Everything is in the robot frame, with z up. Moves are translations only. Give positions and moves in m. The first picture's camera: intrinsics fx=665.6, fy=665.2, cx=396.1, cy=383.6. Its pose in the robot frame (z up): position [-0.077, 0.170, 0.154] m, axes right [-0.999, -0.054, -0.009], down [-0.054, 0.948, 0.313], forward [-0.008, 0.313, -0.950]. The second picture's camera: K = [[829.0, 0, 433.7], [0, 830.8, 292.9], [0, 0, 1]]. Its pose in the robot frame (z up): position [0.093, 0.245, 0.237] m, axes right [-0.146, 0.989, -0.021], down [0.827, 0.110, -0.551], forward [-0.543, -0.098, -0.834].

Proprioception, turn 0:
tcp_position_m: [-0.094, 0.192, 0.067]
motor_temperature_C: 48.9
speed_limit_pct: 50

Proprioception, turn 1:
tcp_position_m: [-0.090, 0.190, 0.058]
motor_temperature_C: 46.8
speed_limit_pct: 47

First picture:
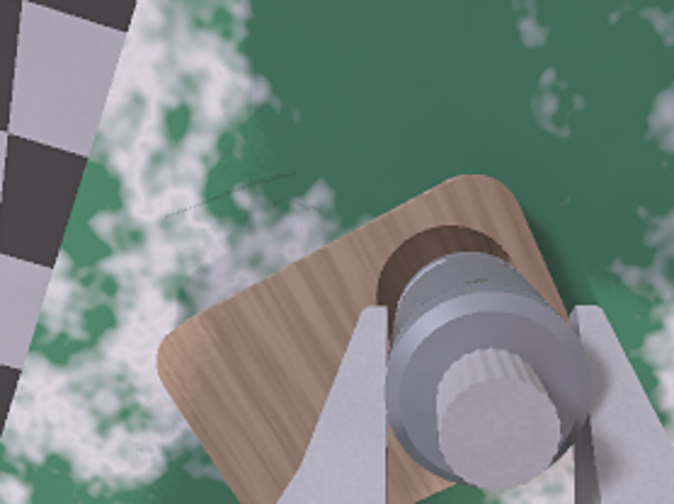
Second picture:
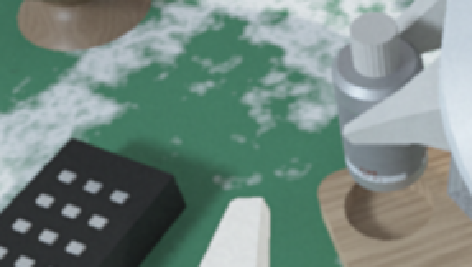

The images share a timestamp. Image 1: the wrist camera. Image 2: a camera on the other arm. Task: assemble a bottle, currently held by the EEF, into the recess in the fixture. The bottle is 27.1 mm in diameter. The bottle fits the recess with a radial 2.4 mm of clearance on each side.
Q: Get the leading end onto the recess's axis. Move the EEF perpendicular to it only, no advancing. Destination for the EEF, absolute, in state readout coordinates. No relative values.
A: [-0.088, 0.190, 0.058]
